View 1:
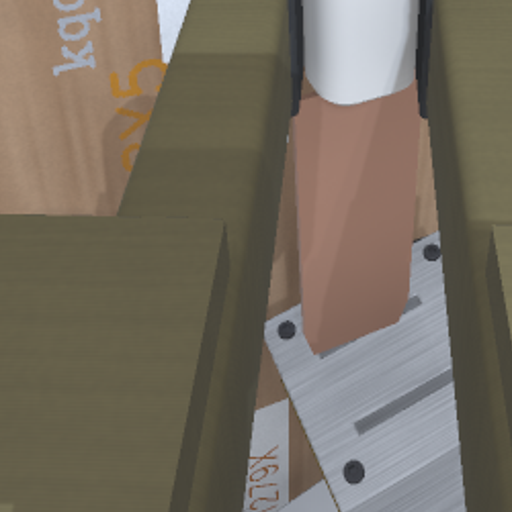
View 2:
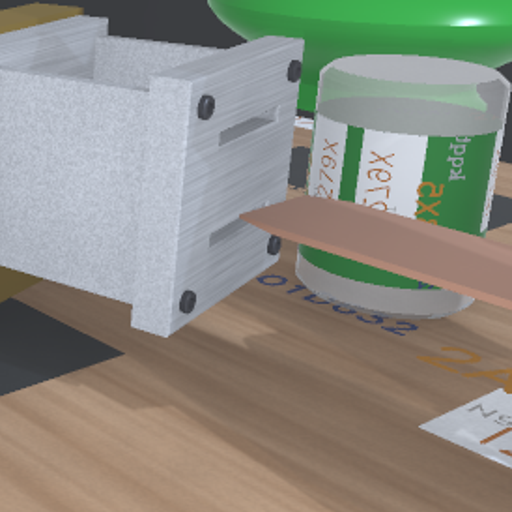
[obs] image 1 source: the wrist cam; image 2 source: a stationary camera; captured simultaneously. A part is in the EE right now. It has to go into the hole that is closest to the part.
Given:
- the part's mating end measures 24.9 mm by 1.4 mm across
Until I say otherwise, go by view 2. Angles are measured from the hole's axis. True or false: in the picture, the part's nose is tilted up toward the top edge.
True

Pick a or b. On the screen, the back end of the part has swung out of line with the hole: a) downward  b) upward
a

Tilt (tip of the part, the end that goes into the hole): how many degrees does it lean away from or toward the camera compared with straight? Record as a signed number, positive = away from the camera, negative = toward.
12°

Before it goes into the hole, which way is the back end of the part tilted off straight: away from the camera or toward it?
The back end is tilted 12° toward the camera.

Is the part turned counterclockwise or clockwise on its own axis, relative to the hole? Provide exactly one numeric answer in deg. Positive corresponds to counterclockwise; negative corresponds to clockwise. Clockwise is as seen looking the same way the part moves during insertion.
0

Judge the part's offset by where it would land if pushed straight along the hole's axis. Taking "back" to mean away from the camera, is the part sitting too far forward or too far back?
too far back

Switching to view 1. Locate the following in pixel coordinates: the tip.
(356, 337)

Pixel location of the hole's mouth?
(369, 325)

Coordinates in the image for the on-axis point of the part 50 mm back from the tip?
(358, 172)

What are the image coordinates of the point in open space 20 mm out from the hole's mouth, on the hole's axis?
(353, 275)

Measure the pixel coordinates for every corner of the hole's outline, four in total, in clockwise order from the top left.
(316, 347), (416, 293), (421, 302), (321, 357)

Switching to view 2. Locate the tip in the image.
(273, 206)

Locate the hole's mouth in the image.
(240, 225)

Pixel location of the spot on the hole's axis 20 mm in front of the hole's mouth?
(349, 249)

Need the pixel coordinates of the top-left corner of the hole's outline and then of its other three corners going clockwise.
(210, 236), (268, 202), (266, 215), (209, 249)

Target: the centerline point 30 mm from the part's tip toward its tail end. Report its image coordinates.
(431, 252)

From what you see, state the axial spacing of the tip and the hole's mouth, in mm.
4 mm

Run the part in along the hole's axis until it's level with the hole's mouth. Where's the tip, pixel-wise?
(251, 201)

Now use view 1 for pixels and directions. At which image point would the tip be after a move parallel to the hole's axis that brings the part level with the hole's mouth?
(359, 347)
